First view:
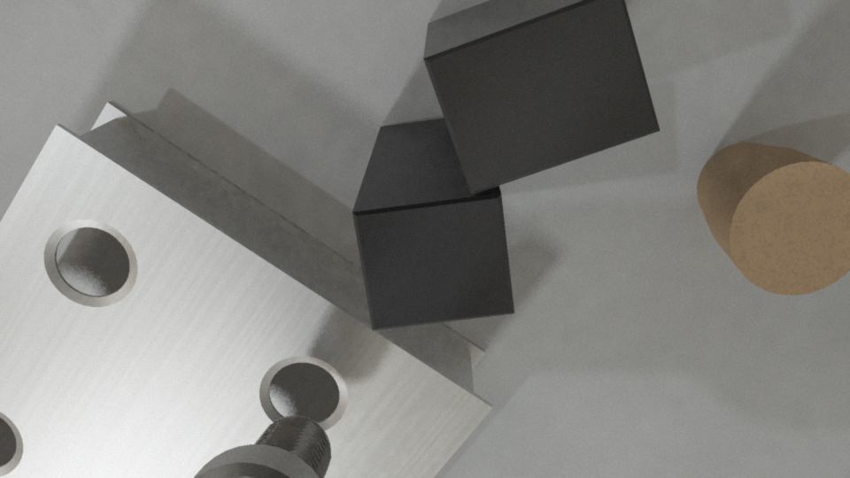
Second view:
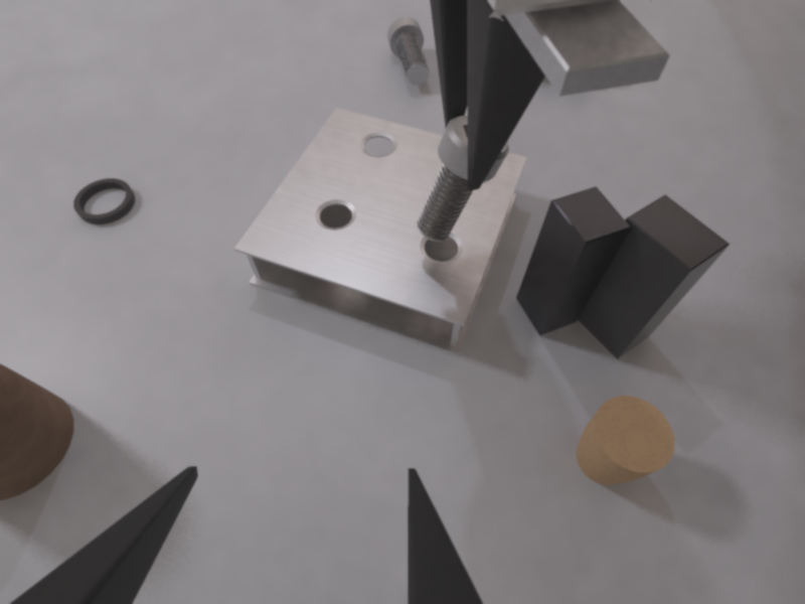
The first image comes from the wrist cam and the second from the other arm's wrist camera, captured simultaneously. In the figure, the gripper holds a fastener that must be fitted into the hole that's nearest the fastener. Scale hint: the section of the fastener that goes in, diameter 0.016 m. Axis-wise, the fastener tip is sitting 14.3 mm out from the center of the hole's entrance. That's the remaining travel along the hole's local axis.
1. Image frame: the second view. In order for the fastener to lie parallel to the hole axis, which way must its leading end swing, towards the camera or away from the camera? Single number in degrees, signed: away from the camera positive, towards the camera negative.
6

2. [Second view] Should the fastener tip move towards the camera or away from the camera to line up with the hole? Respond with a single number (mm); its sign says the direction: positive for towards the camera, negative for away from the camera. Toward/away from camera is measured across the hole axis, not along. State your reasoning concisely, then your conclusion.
The second view: leading end at (432, 228), hole at (441, 246)
The first view: leading end at (295, 450), hole at (303, 396)
Let g be the gap along the axis, d the offset away from the second view's camera, and s the offset to the right in the second view
s ≈ -4.6 mm
In the second view it looks 7.5 mm out along the axis: 0.63 g + 0.78 d + 0.01 s = 7.5
In the first view it looks 1.7 mm across the axis (right is positive): -1.0 d + 0.06 s = 1.7
Solving: g = 14.4 mm, d = -2.0 mm
Answer: -2.0

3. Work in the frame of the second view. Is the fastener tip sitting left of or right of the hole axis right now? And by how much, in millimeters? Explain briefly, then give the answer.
Leading end at (432, 228), hole at (441, 246)
Gap along the axis ≈ 14.3 mm
Pushed straight in, it lands at (431, 249)
Its miss has a component of 9.8 px left
Scale that way ≈ 2.13 px/mm
Offset = 9.8 / 2.13 = 4.6 mm
Answer: left, 4.6 mm

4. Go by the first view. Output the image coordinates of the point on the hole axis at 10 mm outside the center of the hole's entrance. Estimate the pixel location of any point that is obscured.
(296, 419)

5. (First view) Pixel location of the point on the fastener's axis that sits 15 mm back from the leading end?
(282, 472)

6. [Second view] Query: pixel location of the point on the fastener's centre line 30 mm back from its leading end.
(458, 177)

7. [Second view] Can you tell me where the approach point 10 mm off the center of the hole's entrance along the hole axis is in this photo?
(442, 232)

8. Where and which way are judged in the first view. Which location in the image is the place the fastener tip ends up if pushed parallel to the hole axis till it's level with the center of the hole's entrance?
(305, 415)

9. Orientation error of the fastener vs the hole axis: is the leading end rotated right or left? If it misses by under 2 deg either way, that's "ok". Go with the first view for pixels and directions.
right

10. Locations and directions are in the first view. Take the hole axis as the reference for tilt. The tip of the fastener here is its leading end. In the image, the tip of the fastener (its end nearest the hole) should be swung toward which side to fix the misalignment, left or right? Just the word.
left
